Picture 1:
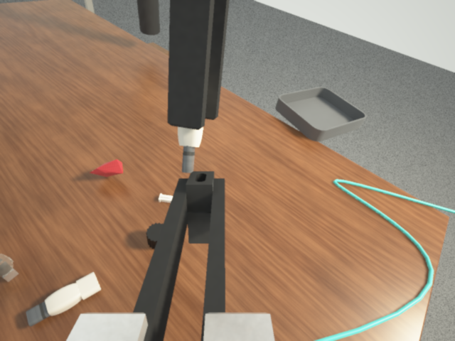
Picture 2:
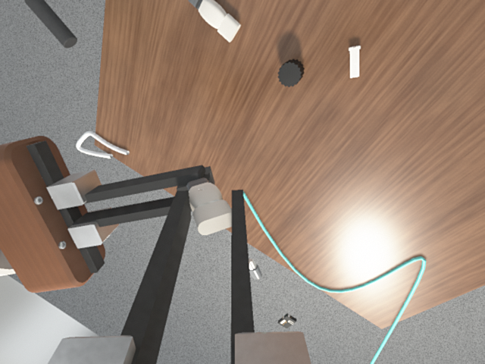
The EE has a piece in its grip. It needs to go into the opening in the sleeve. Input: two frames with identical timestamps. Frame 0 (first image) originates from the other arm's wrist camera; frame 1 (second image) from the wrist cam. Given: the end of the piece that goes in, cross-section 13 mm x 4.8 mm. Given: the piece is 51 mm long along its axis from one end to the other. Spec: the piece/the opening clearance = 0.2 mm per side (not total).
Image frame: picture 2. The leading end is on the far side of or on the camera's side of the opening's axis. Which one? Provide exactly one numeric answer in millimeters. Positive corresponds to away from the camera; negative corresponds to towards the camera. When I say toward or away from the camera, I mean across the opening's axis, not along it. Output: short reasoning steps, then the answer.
Picture 2: leading end at [197, 183], opening at [195, 193]
Picture 1: leading end at [187, 171], opening at [201, 177]
Let g be the gap along the axis, d the offset away from picture 2's camera, and s the offset to the right in picture 2
s ≈ -0.3 mm
In picture 2 it looks -6.5 mm out along the axis: 0.38 g + 0.92 d = -6.5
In picture 1 it looks 3.2 mm out along the axis: 0.94 g - 0.17 d + 0.28 s = 3.2
Solving: g = 2.1 mm, d = -7.9 mm
Answer: -7.9
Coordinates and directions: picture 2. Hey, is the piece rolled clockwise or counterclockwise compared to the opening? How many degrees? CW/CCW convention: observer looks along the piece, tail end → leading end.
2° clockwise
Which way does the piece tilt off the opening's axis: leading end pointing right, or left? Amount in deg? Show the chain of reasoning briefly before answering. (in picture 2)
Leading end at [197, 183]
50 mm back along its center line: [217, 223]
If it were straight, that would be at [190, 222]
The difference has a component of 27.2 px right
At about 2.32 px/mm, that's 27.2 / 2.32 = 11.7 mm
Its tail end leans asin(11.7 / 50) = 14° that way, so its leading end points left
Answer: 14° left
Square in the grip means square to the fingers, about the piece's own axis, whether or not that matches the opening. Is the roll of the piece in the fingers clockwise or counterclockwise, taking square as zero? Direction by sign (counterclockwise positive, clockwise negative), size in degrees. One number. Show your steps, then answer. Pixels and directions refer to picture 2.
Across its leading end, its midline runs from [187, 186] to [206, 180]
Square in the fingers, that would run from [187, 184] to [207, 182]
So it's rolled about 10° counterclockwise
Answer: +10
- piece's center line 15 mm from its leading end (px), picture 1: [189, 143]
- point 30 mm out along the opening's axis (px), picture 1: [199, 118]
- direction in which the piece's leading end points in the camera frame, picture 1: [-0.08, 0.99, 0.08]
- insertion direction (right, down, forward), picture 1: [0.00, 0.96, 0.30]
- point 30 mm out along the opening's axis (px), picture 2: [191, 215]
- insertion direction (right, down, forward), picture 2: [-0.09, -0.33, 0.94]
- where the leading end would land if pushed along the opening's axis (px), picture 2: [197, 182]
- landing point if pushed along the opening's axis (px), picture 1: [187, 175]
